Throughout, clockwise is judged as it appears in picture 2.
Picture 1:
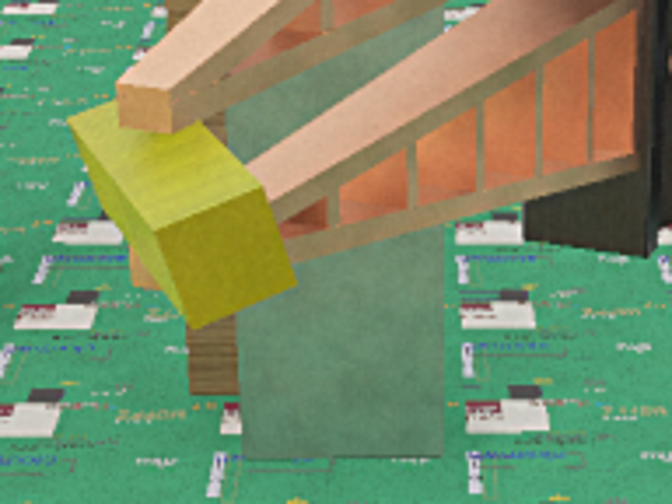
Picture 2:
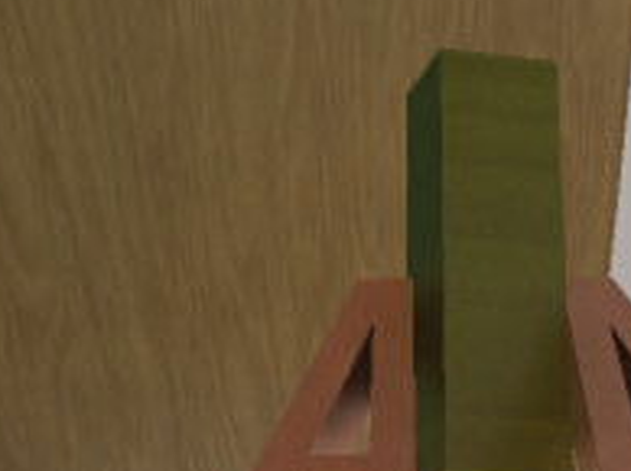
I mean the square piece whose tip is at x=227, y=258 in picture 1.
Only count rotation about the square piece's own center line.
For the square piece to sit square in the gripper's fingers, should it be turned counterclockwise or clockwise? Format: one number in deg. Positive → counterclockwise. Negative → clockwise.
15.8
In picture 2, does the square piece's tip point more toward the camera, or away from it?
Away
